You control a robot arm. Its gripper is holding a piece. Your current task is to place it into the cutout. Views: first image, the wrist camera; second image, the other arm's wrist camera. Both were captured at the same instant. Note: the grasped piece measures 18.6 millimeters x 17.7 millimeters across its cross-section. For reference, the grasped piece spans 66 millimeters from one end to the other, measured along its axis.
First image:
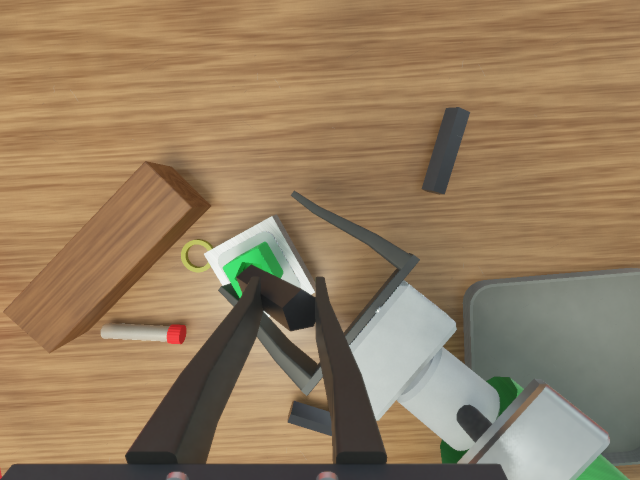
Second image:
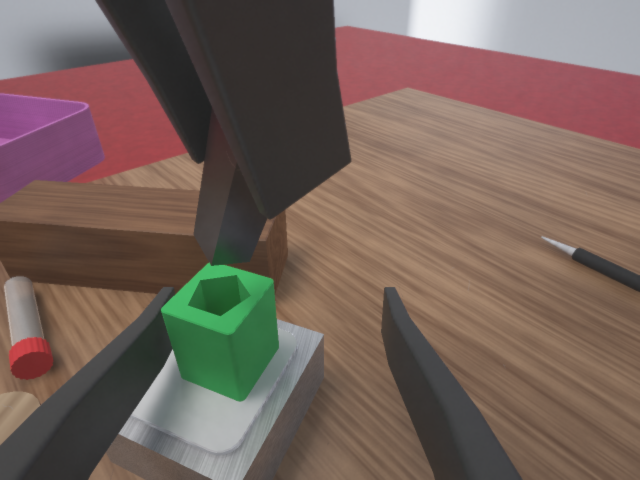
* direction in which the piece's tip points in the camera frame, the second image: [-0.32, 0.48, 0.82]
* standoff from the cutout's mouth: 24 mm

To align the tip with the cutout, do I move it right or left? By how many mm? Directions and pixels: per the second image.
left, 5 mm

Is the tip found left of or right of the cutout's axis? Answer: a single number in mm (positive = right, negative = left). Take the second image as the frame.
5
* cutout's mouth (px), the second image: (219,293)
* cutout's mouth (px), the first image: (250,276)
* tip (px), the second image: (226,240)
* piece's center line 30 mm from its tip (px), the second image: (242,182)
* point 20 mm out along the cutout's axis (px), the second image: (210,246)
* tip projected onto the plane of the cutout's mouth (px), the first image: (258,271)
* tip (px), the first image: (251,280)
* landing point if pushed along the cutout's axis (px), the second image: (235,299)

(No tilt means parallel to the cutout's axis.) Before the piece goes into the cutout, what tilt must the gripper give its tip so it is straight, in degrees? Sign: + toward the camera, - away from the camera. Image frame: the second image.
+28°

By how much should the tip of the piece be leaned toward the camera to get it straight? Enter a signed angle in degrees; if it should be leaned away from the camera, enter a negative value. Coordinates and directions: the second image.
28°

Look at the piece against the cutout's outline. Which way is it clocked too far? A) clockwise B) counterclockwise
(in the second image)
A

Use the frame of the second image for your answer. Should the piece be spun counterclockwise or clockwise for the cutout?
Counterclockwise

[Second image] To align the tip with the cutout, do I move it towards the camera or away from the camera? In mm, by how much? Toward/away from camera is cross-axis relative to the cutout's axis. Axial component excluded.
away, 4 mm

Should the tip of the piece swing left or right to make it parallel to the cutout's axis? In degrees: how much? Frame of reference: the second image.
right, 11 degrees
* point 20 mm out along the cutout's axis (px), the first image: (243,283)

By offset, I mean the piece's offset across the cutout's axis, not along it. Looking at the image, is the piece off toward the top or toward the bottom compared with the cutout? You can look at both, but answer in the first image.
It's off toward the top of the image.

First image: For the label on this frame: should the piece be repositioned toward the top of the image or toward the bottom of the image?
Bottom

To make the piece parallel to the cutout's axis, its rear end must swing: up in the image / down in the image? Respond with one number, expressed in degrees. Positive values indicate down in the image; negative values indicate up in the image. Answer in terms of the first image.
1
